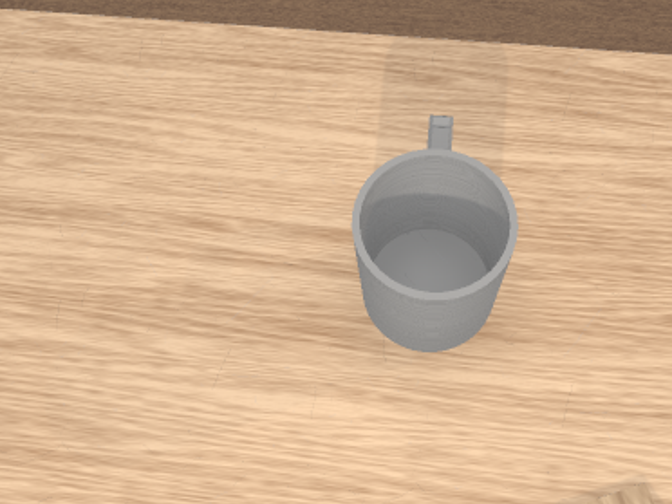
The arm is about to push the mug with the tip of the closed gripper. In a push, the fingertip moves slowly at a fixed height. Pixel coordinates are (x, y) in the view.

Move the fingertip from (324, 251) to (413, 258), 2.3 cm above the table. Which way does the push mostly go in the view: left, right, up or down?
right

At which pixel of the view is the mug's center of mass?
(431, 250)

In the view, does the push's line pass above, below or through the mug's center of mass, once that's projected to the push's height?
Through it

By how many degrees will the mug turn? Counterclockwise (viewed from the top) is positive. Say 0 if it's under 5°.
0
